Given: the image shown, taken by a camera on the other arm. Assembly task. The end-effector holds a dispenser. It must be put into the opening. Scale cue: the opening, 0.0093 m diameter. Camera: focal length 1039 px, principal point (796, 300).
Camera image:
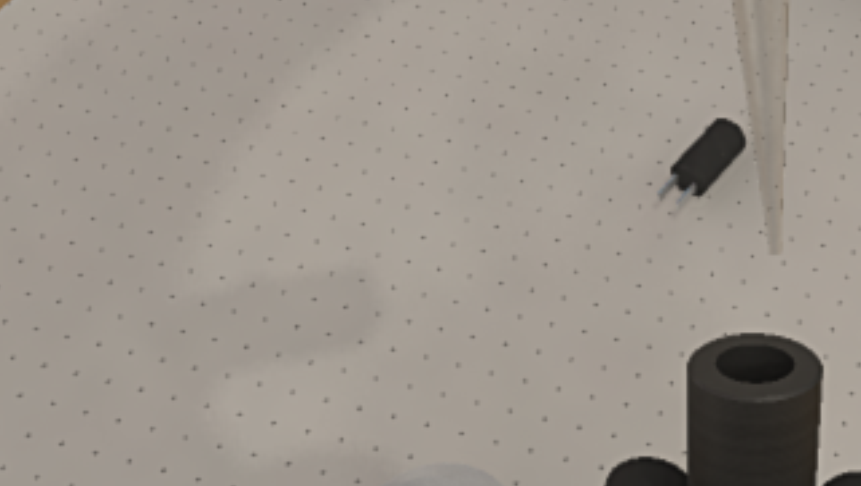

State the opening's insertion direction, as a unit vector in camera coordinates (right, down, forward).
[-0.04, 0.90, 0.44]
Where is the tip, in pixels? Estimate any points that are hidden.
(775, 252)
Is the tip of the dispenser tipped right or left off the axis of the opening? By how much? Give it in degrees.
right, 5°
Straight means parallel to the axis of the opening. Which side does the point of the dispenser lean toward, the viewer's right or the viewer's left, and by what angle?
The viewer's right, 5°
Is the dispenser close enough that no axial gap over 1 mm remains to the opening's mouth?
no
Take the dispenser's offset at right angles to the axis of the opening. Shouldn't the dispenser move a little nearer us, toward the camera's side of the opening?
Yes
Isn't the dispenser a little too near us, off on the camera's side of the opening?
No
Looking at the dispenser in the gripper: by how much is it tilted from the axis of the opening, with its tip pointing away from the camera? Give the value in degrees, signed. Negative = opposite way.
3
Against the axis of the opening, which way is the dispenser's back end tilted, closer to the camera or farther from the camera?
closer
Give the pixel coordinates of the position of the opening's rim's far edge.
(756, 344)
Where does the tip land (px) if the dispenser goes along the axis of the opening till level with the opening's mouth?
(773, 311)
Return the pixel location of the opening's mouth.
(755, 363)
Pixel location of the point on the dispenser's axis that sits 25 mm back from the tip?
(763, 56)
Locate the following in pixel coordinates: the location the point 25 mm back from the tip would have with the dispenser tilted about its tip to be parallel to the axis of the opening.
(781, 53)
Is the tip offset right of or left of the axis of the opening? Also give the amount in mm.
right, 2.0 mm
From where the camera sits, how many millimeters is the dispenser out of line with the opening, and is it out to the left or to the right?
2.0 mm, to the right
